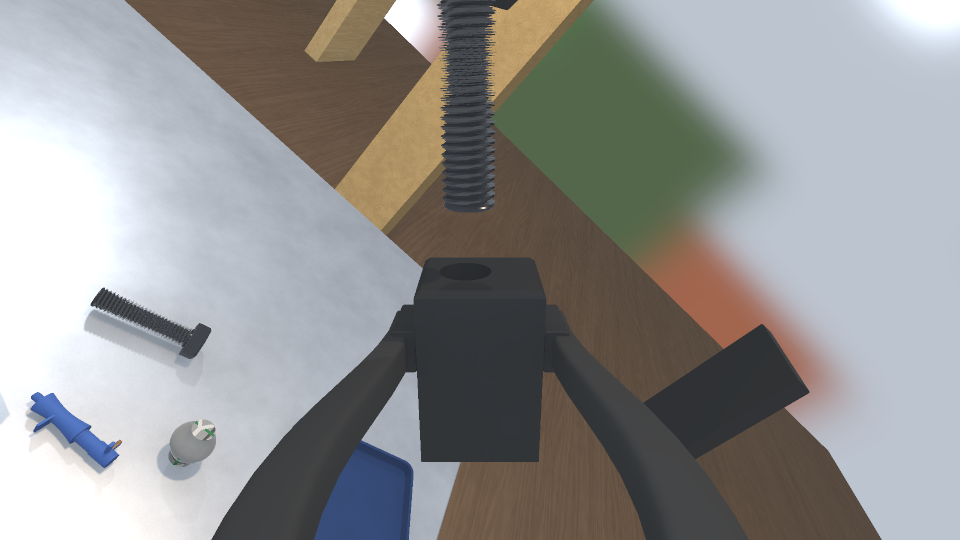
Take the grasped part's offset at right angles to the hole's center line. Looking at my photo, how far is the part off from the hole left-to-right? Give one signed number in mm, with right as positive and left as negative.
+1 mm

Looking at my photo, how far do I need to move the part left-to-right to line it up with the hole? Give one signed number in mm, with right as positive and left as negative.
-1 mm

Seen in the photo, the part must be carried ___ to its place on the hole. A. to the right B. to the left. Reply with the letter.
B

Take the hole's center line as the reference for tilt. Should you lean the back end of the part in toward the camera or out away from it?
away
